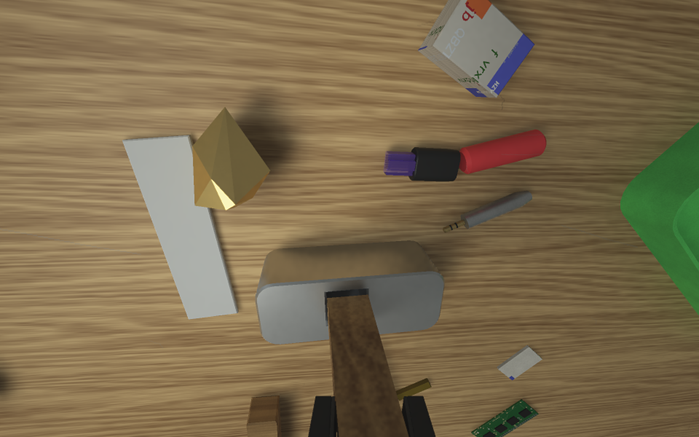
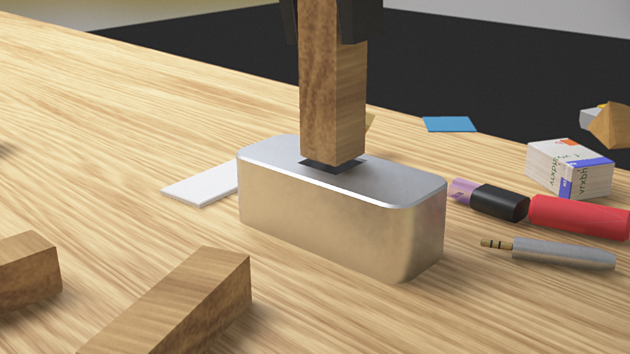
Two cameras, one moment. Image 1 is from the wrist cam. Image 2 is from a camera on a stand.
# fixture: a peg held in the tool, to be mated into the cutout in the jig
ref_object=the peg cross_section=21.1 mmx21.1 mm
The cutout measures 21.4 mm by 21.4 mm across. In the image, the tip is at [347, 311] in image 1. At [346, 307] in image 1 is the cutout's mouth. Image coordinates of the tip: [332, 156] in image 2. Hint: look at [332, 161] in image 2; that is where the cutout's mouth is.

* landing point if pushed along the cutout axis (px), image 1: [347, 307]

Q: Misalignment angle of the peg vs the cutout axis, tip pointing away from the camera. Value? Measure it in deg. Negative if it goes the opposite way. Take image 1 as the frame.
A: 0
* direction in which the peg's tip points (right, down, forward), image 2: [0.01, 0.93, 0.38]
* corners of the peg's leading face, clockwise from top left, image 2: [303, 157], [329, 146], [361, 155], [335, 166]
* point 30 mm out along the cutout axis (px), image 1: [354, 353]
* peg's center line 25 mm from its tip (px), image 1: [354, 349]

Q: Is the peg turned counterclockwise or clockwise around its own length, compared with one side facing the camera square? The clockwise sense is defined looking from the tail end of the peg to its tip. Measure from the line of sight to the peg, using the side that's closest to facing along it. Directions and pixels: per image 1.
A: clockwise
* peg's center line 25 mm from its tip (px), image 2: [332, 103]
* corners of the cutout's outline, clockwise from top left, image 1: [326, 293], [366, 289], [366, 321], [327, 324]

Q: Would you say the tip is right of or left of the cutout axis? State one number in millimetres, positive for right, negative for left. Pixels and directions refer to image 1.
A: 0.0
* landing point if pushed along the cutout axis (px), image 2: [332, 161]
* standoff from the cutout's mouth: 2.7 mm
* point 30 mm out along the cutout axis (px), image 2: [332, 99]

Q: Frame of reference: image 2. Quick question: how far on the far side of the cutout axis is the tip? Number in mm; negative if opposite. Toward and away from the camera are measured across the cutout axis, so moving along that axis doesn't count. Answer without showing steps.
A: 0.0
